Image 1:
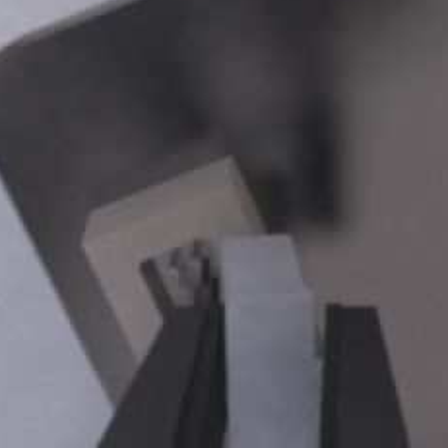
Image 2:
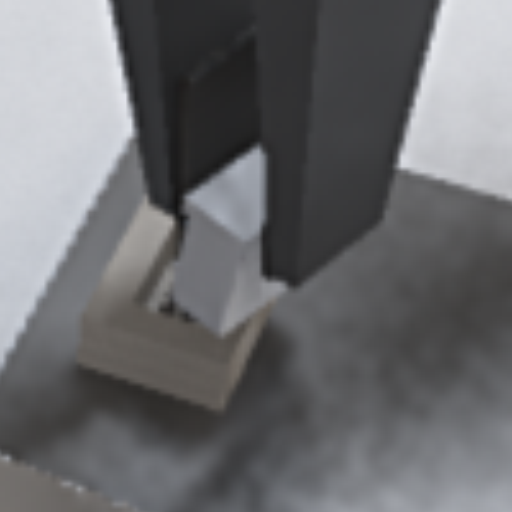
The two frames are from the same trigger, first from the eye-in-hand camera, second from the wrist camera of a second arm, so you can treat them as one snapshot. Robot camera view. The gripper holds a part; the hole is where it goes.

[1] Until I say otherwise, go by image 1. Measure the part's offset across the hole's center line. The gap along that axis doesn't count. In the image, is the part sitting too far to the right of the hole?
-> Yes

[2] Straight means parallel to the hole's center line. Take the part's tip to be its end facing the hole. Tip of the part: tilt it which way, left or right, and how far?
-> 5° to the right

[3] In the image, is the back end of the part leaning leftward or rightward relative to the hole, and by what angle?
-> Rightward, 5°

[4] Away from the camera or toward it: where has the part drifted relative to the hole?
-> Toward it

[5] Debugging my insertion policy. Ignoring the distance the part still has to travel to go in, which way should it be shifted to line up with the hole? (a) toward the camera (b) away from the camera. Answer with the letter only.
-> b

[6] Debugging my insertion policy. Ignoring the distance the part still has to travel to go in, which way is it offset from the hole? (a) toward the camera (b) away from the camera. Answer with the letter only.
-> a

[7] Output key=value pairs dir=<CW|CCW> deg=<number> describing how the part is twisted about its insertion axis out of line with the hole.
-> dir=CW deg=21

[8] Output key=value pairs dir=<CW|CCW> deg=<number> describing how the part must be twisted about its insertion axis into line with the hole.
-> dir=CCW deg=21

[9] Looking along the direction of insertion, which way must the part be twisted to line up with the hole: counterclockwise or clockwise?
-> counterclockwise

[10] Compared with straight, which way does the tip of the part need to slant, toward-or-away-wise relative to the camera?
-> Toward the camera

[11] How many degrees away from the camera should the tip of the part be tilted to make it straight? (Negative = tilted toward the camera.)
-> -2°
